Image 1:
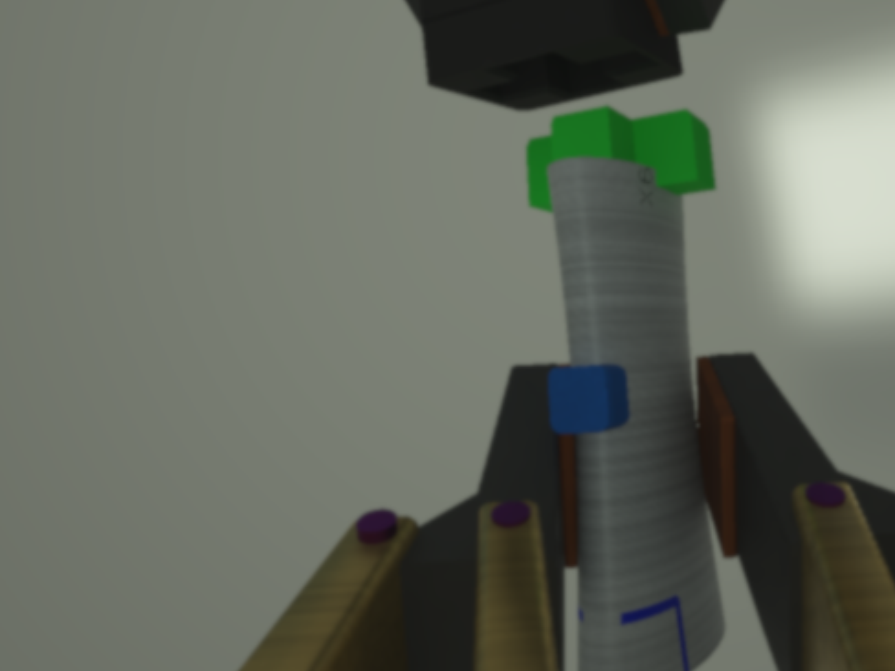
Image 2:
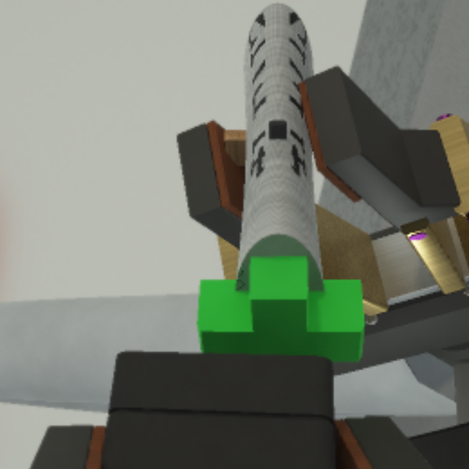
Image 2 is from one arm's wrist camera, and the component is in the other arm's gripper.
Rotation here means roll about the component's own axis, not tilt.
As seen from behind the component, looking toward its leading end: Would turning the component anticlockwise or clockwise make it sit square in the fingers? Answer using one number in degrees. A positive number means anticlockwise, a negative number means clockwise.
-26
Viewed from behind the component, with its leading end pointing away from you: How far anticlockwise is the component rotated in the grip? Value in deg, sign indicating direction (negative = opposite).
26
